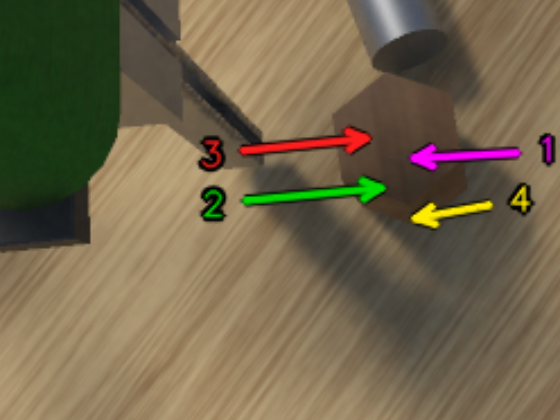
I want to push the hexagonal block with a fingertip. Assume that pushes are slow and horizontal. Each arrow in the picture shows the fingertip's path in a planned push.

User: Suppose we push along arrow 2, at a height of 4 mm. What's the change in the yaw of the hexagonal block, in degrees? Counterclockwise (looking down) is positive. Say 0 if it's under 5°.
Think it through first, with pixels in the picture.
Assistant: The push goes from (245, 200) to (380, 188).
In the picture, it goes mostly right.
The center of mass is at (404, 153). Projected to the push's height, it's at (408, 164).
The push's line passes below the center of mass.
Pushing right, below the center of mass, turns it counterclockwise.
Answer: 8
